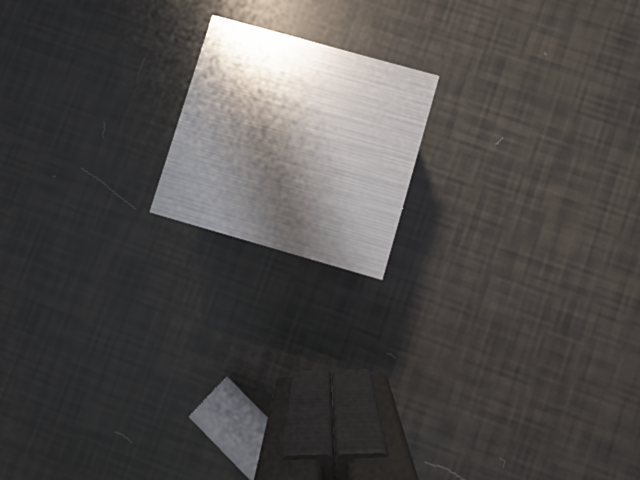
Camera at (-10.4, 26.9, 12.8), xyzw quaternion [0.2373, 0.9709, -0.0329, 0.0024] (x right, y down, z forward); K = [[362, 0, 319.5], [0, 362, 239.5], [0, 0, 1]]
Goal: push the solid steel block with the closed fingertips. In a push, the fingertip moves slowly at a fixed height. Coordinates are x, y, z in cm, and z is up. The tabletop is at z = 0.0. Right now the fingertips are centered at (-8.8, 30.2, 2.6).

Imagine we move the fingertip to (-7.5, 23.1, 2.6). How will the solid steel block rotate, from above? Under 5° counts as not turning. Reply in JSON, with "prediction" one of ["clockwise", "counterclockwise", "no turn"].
{"prediction": "clockwise"}
